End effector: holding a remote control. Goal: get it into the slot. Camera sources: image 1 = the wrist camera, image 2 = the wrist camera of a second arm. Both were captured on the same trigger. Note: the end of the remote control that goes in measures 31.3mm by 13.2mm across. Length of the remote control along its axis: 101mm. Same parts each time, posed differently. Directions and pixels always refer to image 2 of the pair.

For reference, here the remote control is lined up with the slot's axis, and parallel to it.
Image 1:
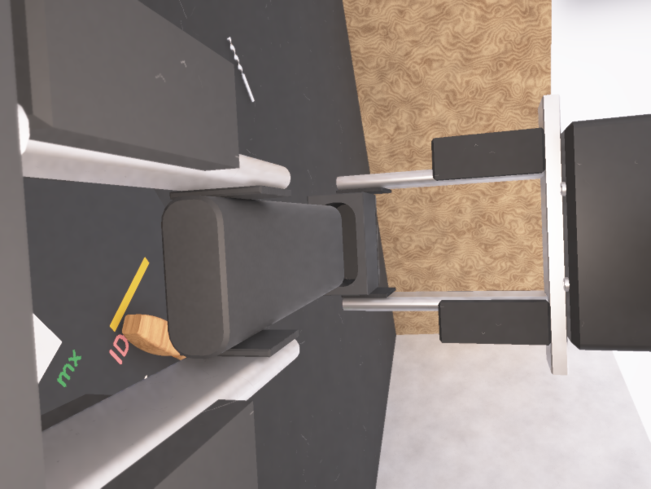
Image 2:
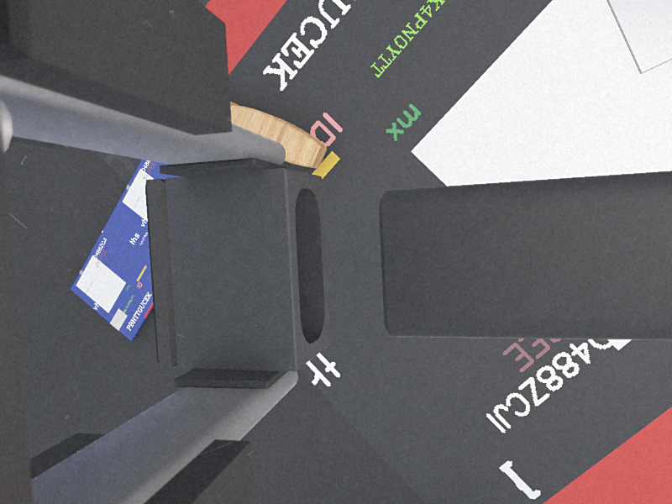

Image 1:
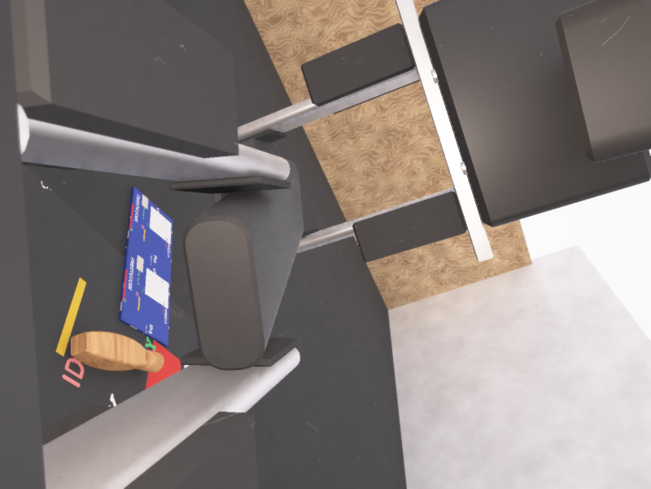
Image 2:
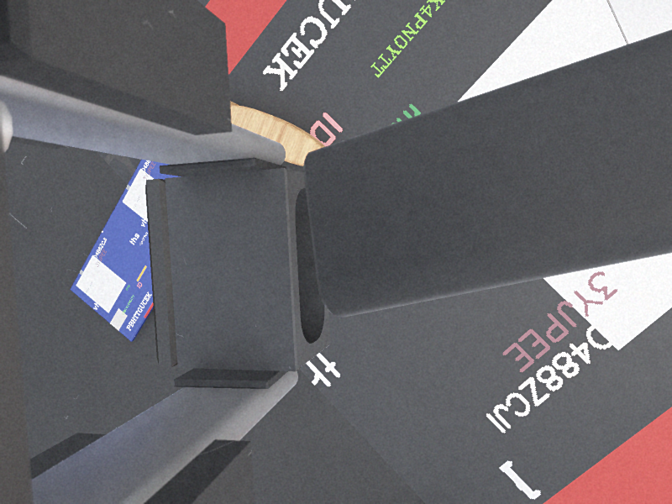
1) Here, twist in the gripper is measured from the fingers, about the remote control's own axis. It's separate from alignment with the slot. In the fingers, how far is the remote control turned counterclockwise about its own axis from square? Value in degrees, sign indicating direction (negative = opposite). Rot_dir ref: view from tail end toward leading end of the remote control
+1

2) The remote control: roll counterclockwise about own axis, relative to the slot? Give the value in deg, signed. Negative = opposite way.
-15

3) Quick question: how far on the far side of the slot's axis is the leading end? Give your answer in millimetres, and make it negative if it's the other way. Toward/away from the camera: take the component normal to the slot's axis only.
-20

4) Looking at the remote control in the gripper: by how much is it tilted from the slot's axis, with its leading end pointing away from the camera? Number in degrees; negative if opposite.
+7

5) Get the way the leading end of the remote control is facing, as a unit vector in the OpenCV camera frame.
[-0.89, 0.22, 0.39]

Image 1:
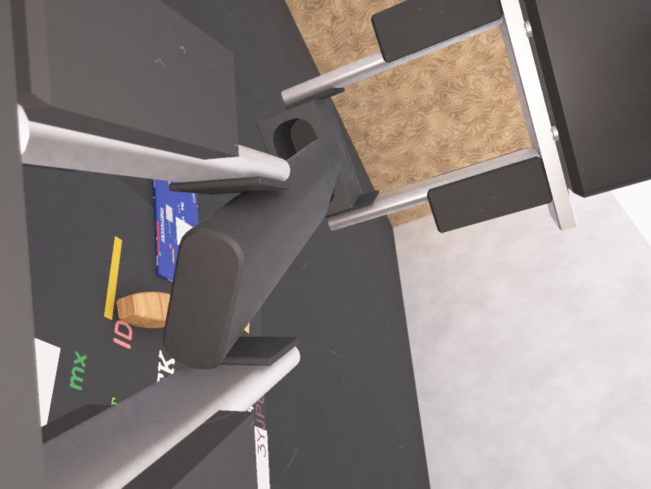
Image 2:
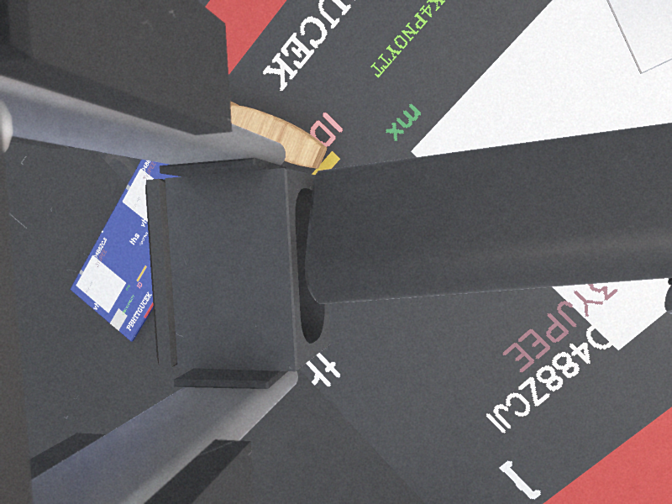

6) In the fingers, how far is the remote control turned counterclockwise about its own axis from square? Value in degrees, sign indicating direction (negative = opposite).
-23

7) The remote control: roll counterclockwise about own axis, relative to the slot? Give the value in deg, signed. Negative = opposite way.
-37

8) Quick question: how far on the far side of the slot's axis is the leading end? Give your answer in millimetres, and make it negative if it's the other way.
-4

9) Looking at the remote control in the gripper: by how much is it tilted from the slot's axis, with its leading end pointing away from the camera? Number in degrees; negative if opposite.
-3

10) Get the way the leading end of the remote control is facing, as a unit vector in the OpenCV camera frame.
[-0.97, 0.09, 0.24]
